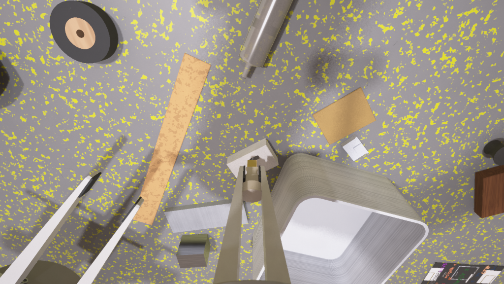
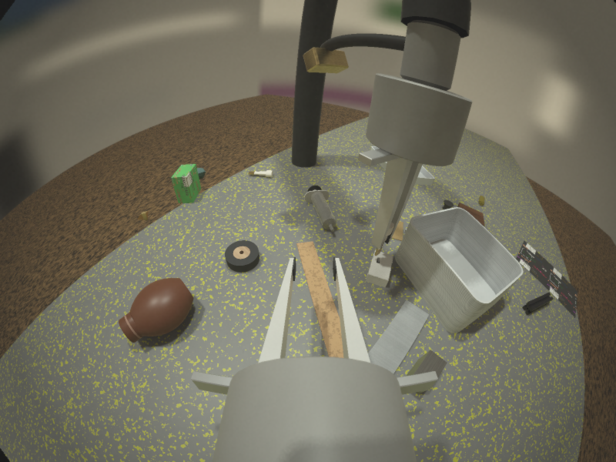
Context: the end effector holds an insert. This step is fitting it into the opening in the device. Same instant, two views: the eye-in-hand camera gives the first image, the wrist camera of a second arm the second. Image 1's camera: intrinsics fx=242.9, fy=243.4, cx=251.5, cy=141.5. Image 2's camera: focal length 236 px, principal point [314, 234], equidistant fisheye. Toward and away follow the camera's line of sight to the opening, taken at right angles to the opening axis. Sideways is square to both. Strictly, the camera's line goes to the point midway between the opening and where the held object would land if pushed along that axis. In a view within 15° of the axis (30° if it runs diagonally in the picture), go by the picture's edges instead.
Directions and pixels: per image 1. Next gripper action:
Turn the insert 30° counterclockwise, as seen from its rear end. Move the insert 0.23 cm right and 0.37 cm to the far side. Then slide it straight in.
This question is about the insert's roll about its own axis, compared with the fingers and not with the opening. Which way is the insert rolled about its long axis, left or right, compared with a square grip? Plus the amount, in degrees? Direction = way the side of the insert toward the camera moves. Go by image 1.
Can't tell exactly from this view: probably between 9° left and 22° right. I'd look again from closer, or from another side.
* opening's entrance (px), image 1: [254, 159]
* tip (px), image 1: [252, 161]
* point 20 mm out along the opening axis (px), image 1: [254, 171]
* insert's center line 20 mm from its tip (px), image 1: [252, 174]
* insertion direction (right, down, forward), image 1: [0.00, -0.46, 0.89]
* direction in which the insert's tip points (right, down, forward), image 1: [0.00, -0.47, 0.88]
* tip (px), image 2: [377, 254]
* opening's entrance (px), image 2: [378, 260]
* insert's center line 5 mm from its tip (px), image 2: [378, 251]
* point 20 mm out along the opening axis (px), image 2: [383, 248]
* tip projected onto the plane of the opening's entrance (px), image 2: [375, 259]
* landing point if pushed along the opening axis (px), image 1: [252, 155]
